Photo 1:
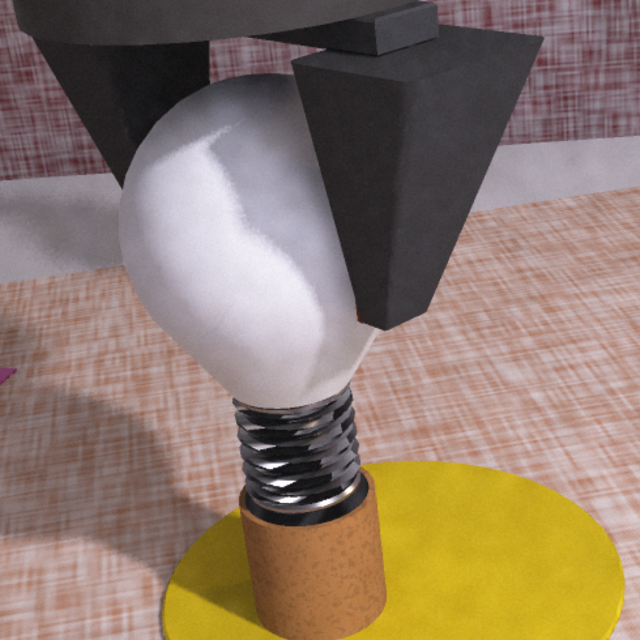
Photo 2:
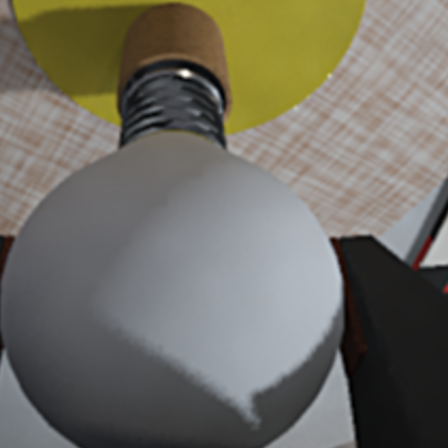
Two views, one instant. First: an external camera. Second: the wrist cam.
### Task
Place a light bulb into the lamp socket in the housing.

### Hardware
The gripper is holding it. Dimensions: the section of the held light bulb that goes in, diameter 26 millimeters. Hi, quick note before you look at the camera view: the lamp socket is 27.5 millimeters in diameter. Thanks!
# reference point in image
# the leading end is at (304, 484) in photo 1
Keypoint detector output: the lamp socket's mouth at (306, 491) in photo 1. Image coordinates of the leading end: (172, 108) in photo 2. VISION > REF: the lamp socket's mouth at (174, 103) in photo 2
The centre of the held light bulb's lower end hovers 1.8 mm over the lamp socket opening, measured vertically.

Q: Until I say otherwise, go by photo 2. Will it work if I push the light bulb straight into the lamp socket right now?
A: Yes. It's lined up and straight, so push it straight in.
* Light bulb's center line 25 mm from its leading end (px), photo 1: (290, 383)
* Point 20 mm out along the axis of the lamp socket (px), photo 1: (296, 412)
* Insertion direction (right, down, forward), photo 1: [0.10, 0.88, 0.46]
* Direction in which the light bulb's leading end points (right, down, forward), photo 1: [0.10, 0.88, 0.46]
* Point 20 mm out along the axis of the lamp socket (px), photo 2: (174, 154)
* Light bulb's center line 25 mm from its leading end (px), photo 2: (172, 174)
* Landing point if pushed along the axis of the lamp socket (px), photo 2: (172, 104)
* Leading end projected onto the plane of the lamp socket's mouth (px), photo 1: (305, 491)
